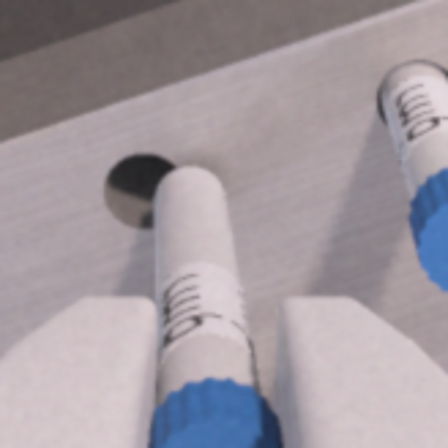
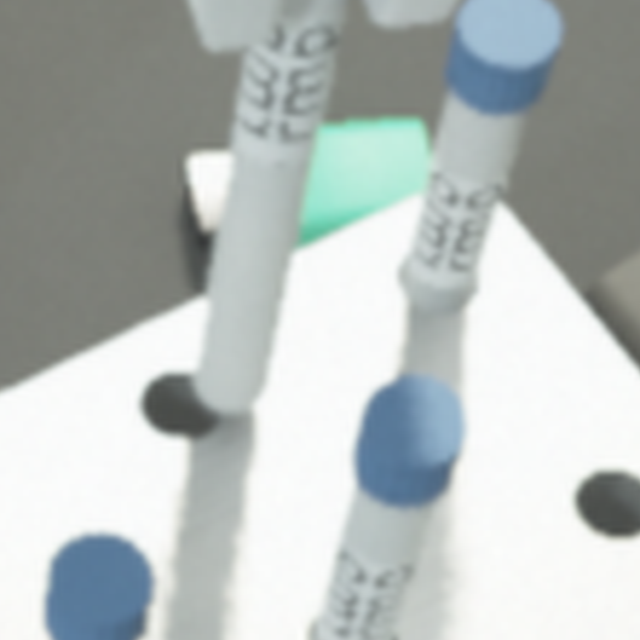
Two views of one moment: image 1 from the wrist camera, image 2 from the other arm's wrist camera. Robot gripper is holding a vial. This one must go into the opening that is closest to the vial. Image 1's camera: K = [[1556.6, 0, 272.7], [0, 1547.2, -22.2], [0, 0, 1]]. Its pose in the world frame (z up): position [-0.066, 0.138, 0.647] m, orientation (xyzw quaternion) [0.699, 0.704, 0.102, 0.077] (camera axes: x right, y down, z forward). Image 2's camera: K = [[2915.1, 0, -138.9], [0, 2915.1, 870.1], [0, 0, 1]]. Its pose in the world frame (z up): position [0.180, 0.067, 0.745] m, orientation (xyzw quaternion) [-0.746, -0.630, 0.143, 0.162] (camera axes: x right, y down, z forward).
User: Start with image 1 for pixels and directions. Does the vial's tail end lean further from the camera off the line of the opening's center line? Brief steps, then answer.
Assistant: If it were straight, the vial would be seen about 23° from end-on
It's seen about 16° from end-on
Its tail end leans 23 - 16 = 7° nearer to the camera, so its tip points further from the camera
So: no
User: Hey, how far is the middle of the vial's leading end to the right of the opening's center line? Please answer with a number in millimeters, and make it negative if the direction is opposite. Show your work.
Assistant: Tip at (189, 199), opening at (144, 191)
Gap along the axis ≈ 2.2 mm
Pushed straight in, it lands at (190, 191)
Its miss has a component of 45.5 px to the right
Scale that way ≈ 8.39 px/mm
Offset = 45.5 / 8.39 = 5.4 mm
So: 5.4
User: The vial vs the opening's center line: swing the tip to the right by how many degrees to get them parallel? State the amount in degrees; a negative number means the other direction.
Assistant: 2
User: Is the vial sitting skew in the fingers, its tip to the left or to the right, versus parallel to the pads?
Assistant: left
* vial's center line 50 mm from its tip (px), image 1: (205, 356)
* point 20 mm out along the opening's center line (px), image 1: (136, 263)
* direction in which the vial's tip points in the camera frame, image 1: [-0.08, -0.13, 0.99]
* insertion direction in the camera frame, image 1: [-0.03, -0.25, 0.97]
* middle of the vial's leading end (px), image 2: (230, 387)
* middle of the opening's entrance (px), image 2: (180, 404)
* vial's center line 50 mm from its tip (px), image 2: (294, 35)
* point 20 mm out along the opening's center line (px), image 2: (197, 296)
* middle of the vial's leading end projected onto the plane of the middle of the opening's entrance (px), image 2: (228, 398)
